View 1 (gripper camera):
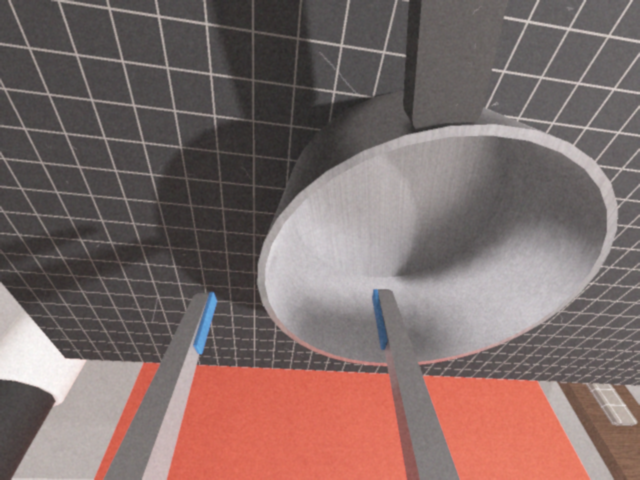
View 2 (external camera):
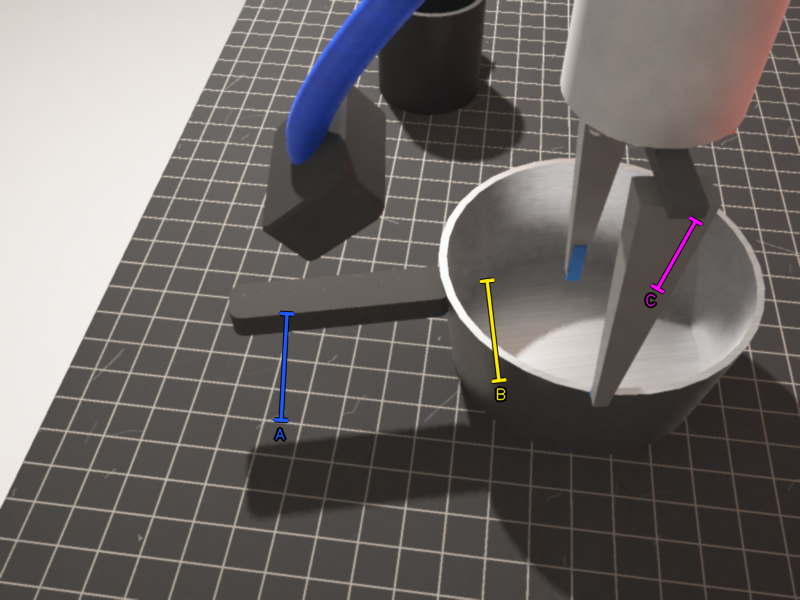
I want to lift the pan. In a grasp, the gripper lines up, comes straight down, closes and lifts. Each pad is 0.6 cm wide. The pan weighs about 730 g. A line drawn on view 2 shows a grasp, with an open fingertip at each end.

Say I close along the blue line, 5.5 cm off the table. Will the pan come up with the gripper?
No
